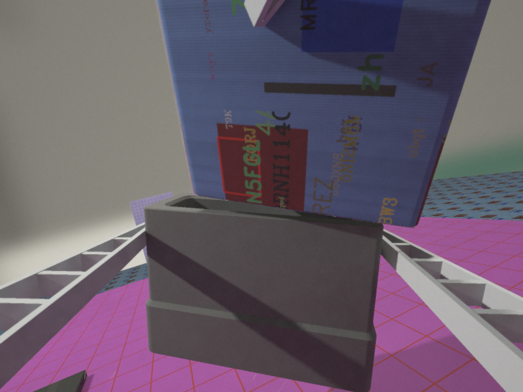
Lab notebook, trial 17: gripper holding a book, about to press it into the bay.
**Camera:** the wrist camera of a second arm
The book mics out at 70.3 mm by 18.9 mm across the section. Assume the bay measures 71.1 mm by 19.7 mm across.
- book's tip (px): (298, 196)
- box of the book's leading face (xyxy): [193, 173, 416, 228]
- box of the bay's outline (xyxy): [164, 195, 362, 220]
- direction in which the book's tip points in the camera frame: [0.04, 0.85, 0.53]
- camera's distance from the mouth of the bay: 10.9 cm
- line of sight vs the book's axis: 58°
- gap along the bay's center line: 6.7 mm
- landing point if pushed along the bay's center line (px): (297, 215)
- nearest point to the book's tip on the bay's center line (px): (262, 188)
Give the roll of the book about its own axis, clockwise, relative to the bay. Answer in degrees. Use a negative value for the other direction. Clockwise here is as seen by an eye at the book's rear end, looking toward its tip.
6
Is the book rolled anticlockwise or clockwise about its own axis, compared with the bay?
clockwise
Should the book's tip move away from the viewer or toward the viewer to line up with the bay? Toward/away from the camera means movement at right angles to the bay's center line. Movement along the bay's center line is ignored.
away
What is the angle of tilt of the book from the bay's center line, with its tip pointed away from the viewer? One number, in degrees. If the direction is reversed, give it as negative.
21
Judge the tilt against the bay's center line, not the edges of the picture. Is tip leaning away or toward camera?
away
